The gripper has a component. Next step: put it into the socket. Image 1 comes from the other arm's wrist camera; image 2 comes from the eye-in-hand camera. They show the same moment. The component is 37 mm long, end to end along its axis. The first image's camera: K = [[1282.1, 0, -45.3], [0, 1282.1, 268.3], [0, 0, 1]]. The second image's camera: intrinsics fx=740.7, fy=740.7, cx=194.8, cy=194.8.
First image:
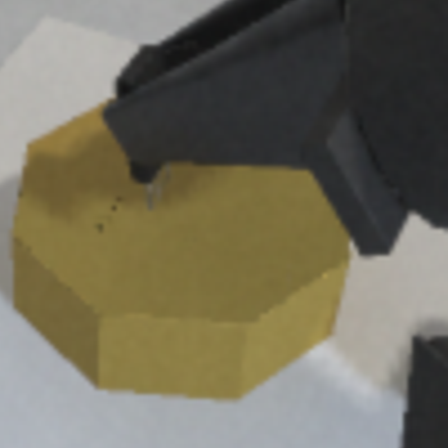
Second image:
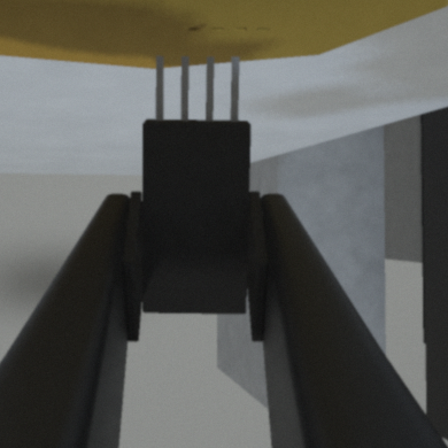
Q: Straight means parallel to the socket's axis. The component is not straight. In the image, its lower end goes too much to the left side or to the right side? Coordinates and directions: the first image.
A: right
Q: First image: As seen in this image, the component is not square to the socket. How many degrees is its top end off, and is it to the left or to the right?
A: 11 degrees, to the left
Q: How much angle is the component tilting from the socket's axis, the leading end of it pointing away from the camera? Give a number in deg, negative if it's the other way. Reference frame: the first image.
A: -6
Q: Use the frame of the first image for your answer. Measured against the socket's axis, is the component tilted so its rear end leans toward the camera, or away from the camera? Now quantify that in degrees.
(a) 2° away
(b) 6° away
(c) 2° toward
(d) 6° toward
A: b
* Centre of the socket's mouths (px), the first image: (110,212)
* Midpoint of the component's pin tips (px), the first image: (160,194)
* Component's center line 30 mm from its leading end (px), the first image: (141,88)
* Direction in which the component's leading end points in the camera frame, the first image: [0.24, 0.74, 0.63]
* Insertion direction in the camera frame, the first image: [0.06, 0.68, 0.73]
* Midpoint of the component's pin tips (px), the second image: (197,56)
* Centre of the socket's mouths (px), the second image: (229,29)
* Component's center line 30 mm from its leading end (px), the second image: (194,265)
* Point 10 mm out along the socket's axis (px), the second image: (229,94)
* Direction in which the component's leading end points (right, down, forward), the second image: [0.01, -0.98, -0.18]
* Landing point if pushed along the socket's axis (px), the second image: (197,9)
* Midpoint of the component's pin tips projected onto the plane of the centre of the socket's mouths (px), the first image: (158,214)
